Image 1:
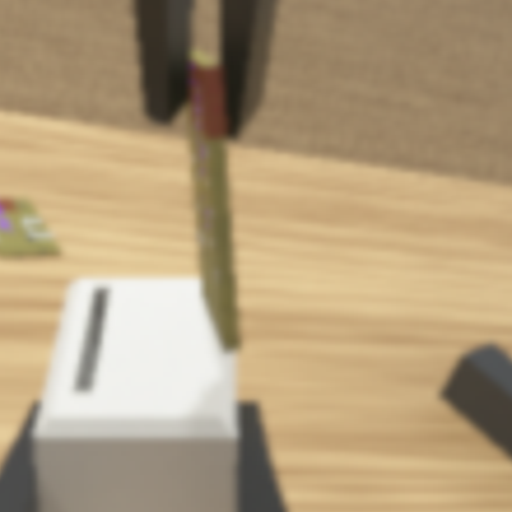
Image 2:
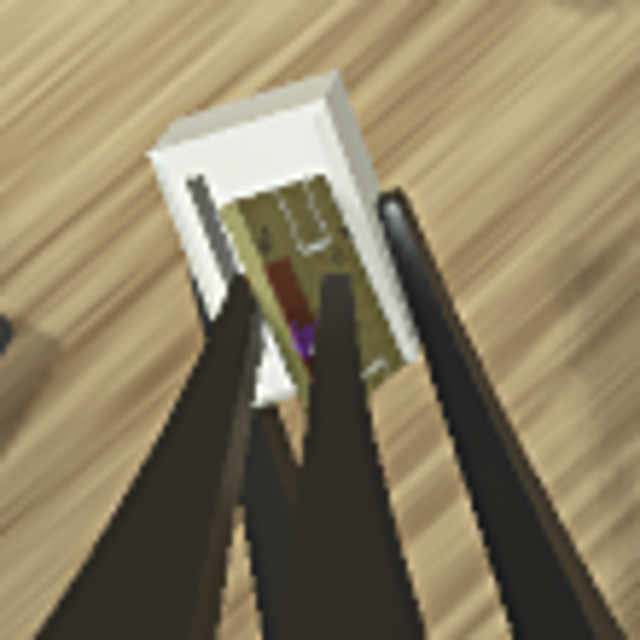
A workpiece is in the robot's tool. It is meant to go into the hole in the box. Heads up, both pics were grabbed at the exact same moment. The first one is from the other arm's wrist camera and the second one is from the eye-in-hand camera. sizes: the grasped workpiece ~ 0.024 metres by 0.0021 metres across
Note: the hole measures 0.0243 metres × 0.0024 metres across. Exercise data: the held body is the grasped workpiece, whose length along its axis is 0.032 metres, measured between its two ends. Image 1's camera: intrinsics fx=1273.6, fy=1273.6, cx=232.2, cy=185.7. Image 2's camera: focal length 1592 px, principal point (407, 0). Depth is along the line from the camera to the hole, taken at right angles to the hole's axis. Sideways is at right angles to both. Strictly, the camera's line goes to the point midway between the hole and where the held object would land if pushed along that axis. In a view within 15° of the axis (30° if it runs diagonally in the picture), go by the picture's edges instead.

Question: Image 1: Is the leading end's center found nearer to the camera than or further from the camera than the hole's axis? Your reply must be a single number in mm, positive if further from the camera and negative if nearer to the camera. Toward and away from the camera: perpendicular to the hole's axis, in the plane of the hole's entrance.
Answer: -4.5
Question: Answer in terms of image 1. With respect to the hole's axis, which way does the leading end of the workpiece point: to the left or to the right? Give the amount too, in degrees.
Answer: 3° right
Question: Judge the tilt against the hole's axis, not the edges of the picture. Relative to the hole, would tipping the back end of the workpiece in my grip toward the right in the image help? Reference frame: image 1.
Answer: Yes
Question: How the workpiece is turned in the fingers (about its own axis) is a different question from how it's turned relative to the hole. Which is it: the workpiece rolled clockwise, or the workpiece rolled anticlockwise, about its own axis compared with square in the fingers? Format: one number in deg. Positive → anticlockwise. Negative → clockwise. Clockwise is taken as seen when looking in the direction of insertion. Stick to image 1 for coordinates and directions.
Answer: 25
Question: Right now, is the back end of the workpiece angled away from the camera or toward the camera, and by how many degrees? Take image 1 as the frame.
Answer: Away from the camera, 15 degrees
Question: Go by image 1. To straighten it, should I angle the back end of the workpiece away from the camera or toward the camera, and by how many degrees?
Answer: Toward the camera, 15 degrees
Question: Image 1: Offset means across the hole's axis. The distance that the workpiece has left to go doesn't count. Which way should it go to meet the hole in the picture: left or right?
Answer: Left
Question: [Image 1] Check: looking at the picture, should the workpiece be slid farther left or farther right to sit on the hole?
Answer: Farther left
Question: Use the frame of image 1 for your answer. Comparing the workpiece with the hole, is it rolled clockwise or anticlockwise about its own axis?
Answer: anticlockwise
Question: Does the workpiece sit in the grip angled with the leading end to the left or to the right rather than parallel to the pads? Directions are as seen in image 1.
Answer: right
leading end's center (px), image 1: (220, 323)
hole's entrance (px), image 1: (93, 336)
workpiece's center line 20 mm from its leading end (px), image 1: (207, 159)
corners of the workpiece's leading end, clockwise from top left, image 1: (201, 299), (217, 298), (241, 351), (223, 353)
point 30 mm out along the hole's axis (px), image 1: (80, 110)
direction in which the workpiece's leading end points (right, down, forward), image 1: [0.07, 0.98, 0.17]
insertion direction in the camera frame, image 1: [0.00, 0.91, 0.42]
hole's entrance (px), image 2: (228, 269)
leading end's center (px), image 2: (357, 270)
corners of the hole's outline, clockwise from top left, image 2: (184, 179), (203, 173), (271, 356), (253, 361)
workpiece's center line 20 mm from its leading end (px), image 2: (308, 297)
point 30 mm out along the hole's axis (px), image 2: (174, 378)
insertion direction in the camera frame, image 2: [0.08, -0.21, 0.98]
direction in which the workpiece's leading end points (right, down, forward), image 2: [0.22, 0.02, 0.97]
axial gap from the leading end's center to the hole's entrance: 3.8 mm
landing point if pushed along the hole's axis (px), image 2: (360, 258)
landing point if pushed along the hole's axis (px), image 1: (220, 350)
